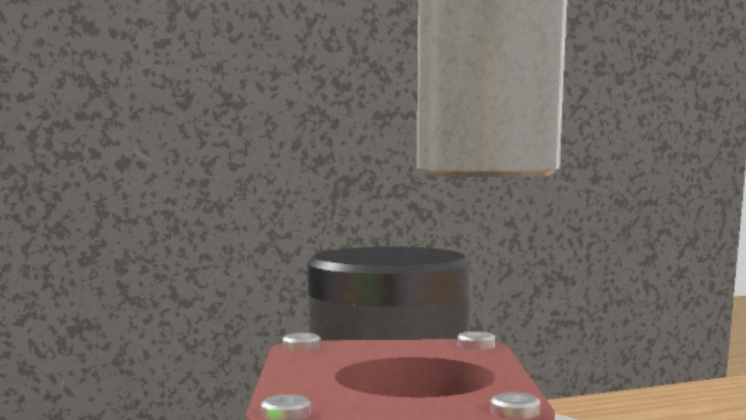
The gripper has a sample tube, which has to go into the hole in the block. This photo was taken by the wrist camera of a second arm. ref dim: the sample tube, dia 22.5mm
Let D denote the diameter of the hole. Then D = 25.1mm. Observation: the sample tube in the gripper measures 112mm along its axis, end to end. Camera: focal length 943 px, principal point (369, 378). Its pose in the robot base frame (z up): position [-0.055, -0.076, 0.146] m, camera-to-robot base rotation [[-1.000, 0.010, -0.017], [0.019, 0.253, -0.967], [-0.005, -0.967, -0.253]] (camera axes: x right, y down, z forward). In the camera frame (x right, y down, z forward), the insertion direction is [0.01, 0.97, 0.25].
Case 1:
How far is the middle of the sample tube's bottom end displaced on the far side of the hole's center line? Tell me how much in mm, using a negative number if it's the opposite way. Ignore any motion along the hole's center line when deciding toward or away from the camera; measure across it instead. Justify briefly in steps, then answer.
Tip at (487, 174), hole at (414, 375)
Gap along the axis ≈ 30.2 mm
Pushed straight in, it lands at (482, 358)
Its miss has a component of 18.7 px away from the camera
Scale that way ≈ 1.48 px/mm
Offset = 18.7 / 1.48 = 12.6 mm
Answer: 12.6
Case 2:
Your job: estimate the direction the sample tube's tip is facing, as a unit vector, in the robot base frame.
[0.00, 0.00, -1.00]
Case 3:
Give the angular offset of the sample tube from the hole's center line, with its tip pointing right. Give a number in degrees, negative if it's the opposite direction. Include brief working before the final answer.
Tip at (487, 174)
20 mm back along its center line: (490, 41)
If it were straight, that would be at (490, 41)
The difference has a component of 0.0 px left
At about 6.51 px/mm, that's 0.0 / 6.51 = 0.0 mm
Its top leans asin(0.0 / 20) = 0° that way
Answer: 0
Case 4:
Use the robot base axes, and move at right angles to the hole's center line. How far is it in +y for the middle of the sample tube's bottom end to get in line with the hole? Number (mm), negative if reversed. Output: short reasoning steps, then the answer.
Move right ≈ -10.9 mm, along [-0.99, 0.10, 0.00]
Move away from the camera ≈ -12.6 mm, along [-0.10, -0.99, 0.00]
y: -10.9 × 0.1 + -12.6 × -0.99 = 11.4 mm
Answer: 11.4
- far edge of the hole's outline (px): (417, 357)
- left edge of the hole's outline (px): (335, 374)
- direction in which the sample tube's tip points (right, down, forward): [0.01, 0.97, 0.25]
